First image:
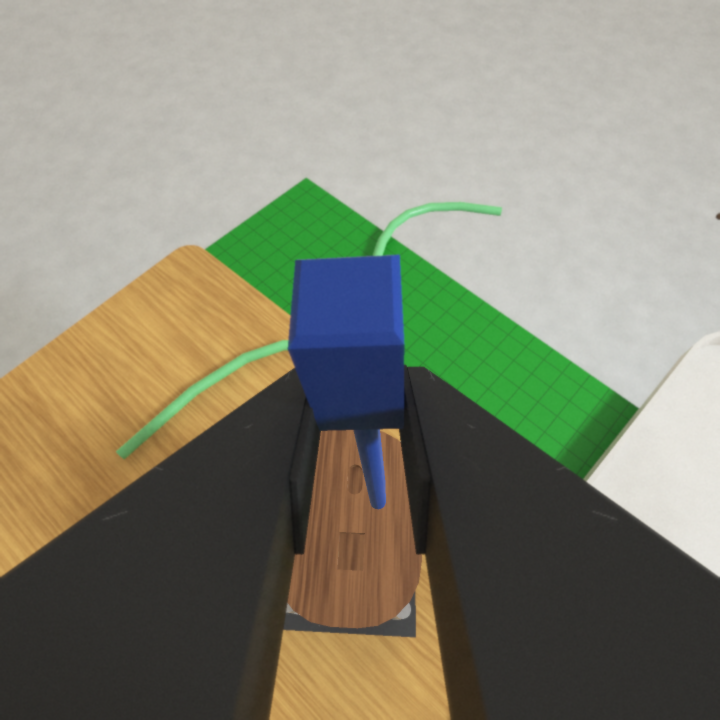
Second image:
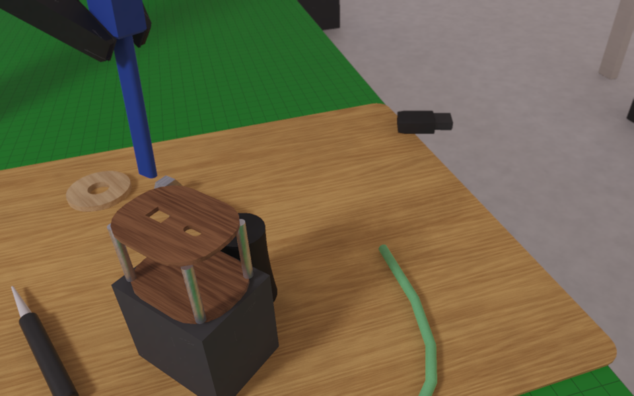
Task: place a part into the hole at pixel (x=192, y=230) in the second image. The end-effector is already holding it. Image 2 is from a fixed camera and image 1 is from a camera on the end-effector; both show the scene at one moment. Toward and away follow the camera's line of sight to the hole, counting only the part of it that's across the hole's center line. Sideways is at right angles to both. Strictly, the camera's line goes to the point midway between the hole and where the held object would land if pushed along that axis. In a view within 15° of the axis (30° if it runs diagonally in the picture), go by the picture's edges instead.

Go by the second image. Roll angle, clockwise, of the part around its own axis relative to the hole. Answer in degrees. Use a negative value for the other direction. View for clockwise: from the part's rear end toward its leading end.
-3

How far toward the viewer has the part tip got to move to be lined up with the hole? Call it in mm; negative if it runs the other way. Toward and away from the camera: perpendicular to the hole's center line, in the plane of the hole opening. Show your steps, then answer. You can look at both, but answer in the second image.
The second image: leading end at [148, 174], hole at [192, 230]
The first image: leading end at [377, 491], hole at [355, 479]
Let g be the gap along the axis, d the offset away from the second image's camera, and s the offset to the right in the second image
s ≈ -11.7 mm
In the second image it looks 26.7 mm out along the axis: 0.78 g + 0.62 d + 0.02 s = 26.7
In the first image it looks -3.4 mm out along the axis: 0.26 g - 0.74 d + 0.62 s = -3.4
Solving: g = 30.2 mm, d = 5.4 mm
Final answer: 5.4

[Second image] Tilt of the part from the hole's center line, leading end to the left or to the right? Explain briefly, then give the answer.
Leading end at [148, 174]
50 mm back along its center line: [124, 53]
If it were straight, that would be at [114, 56]
The difference has a component of 10.6 px to the right
At about 2.98 px/mm, that's 10.6 / 2.98 = 3.6 mm
Its rear end leans asin(3.6 / 50) = 4° that way, so its leading end points to the left
Final answer: Left

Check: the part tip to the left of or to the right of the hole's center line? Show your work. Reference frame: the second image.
Leading end at [148, 174], hole at [192, 230]
Gap along the axis ≈ 30.3 mm
Pushed straight in, it lands at [164, 230]
Its miss has a component of 27.5 px to the left
Scale that way ≈ 2.34 px/mm
Offset = 27.5 / 2.34 = 11.8 mm
Final answer: Left

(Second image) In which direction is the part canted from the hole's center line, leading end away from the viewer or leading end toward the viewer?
Toward

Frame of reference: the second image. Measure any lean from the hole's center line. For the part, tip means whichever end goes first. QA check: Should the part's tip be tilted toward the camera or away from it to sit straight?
The tip should be tilted 2° away from the camera.

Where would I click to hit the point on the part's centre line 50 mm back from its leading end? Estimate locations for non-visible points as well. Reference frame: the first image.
[365, 413]

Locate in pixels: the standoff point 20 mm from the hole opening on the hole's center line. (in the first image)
[354, 460]

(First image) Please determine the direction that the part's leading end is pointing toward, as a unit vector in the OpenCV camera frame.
[0.07, 0.49, 0.87]

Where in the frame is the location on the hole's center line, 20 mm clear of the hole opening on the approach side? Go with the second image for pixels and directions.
[183, 194]

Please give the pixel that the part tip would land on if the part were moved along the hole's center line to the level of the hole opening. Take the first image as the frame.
[374, 515]

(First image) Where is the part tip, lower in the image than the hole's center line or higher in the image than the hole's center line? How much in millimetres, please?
Lower, 11.2 mm

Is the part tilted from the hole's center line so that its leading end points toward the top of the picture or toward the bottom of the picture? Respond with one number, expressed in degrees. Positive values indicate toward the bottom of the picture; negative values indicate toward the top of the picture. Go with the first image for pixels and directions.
1

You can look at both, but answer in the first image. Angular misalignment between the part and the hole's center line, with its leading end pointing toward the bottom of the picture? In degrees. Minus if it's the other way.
1
